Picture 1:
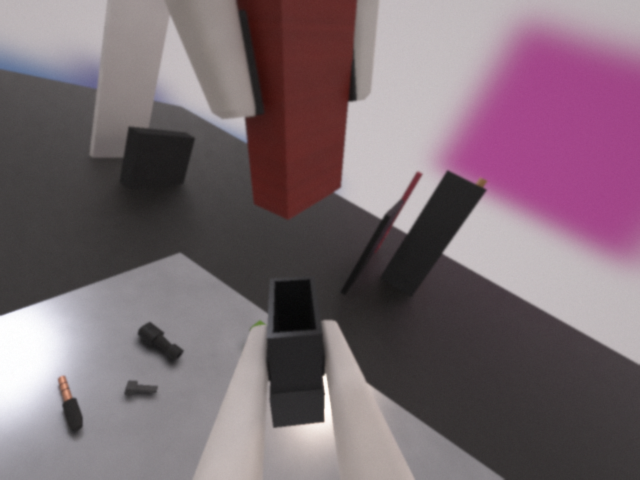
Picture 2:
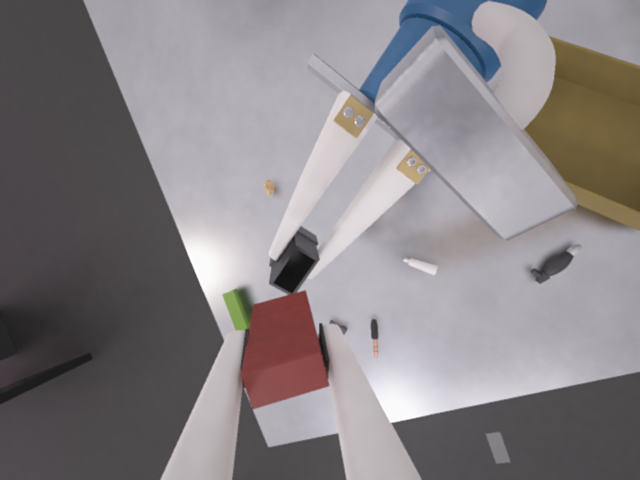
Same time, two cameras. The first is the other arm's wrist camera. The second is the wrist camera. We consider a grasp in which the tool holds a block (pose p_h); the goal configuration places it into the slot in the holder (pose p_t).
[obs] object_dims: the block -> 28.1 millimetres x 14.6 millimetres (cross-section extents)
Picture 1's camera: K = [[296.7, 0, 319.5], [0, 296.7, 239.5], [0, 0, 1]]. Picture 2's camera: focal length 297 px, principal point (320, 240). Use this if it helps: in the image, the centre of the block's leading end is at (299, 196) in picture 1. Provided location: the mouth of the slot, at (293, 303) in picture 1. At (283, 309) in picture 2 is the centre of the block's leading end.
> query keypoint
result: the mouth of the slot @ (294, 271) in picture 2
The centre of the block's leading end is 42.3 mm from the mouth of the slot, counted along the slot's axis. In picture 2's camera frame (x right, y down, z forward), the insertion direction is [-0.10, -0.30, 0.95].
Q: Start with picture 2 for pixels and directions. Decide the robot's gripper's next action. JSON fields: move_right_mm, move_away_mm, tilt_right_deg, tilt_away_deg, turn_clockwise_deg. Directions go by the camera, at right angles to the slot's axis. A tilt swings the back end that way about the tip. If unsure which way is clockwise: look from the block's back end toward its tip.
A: {"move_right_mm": 6.3, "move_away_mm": -2.8, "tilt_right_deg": -2, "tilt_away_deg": 5, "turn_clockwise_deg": -43}

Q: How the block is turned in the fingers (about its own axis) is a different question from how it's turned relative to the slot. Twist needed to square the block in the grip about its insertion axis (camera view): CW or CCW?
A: CW

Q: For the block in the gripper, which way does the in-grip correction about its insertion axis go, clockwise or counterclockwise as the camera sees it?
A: clockwise

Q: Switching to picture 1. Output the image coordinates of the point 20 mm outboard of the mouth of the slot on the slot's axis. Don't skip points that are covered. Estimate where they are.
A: (291, 261)

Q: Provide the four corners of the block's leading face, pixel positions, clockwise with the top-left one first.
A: (253, 205), (309, 177), (341, 188), (288, 221)

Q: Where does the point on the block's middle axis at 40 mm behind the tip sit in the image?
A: (299, 57)

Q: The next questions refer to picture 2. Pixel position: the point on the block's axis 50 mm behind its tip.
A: (285, 368)

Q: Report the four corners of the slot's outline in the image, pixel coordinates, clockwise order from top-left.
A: (296, 248), (315, 260), (292, 293), (272, 283)

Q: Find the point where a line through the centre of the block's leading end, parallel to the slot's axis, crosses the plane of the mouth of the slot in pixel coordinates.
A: (284, 275)

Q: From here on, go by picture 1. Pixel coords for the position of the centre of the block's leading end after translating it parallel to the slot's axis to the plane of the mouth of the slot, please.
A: (302, 292)
